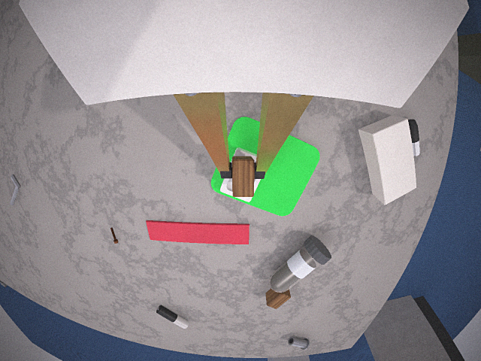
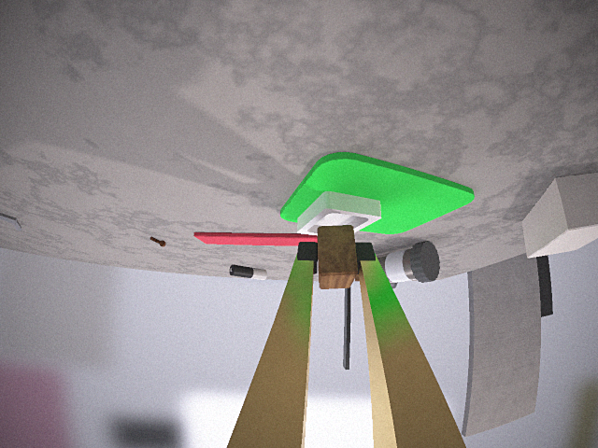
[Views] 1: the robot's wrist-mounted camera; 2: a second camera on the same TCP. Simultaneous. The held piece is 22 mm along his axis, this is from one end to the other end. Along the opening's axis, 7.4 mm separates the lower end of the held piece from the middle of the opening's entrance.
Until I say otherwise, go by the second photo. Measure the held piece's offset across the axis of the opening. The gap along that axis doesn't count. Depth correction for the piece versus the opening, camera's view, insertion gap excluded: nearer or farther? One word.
farther
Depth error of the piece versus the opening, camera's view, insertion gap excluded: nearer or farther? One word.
nearer
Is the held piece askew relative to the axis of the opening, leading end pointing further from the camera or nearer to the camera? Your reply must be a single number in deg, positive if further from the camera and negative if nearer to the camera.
7.3
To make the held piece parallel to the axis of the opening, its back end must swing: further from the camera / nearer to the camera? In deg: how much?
further, 7.3°
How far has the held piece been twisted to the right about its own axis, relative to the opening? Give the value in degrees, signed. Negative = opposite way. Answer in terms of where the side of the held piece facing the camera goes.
-21.8
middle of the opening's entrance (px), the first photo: (243, 176)
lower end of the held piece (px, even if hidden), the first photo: (241, 173)
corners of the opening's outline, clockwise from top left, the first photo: (239, 154), (262, 164), (247, 197), (225, 189)
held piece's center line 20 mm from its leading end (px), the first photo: (243, 178)
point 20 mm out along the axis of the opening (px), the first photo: (243, 185)
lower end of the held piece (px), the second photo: (333, 237)
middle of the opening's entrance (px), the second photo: (336, 225)
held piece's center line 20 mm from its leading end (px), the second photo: (336, 278)
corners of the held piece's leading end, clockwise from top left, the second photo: (319, 226), (351, 224), (345, 246), (319, 247)
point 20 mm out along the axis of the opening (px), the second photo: (336, 265)
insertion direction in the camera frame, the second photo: [0.03, -0.95, 0.31]
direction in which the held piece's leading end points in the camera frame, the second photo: [-0.02, -0.90, 0.43]
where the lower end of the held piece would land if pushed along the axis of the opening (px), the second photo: (333, 222)
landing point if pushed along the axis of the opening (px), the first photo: (241, 170)
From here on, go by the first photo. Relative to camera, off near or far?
Near
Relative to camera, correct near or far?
Far
